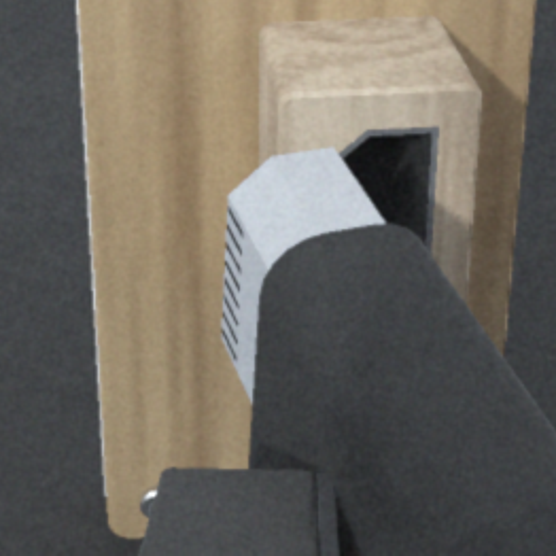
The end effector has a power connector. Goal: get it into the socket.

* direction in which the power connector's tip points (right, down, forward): [-0.32, -0.48, 0.82]
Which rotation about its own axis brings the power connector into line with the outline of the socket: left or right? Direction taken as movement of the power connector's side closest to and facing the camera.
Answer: left
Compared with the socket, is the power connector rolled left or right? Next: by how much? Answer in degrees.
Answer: right, 2°
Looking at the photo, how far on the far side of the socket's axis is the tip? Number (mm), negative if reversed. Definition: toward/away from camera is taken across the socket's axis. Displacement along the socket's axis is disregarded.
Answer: -7
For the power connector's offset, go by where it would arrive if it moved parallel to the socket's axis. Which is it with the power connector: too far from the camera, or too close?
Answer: Too close to the camera, 7 mm.
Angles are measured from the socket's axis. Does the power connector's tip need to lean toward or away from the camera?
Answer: It needs to lean away from the camera.
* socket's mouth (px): (375, 239)
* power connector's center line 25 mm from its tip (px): (403, 494)
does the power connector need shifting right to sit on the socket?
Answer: yes
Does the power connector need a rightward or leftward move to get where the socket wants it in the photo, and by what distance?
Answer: Rightward, 9 mm
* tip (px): (273, 258)
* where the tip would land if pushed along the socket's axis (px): (261, 202)
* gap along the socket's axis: 9 mm
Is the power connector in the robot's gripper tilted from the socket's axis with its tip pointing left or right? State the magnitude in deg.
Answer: left, 11°
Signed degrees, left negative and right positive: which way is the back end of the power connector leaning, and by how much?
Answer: +11°
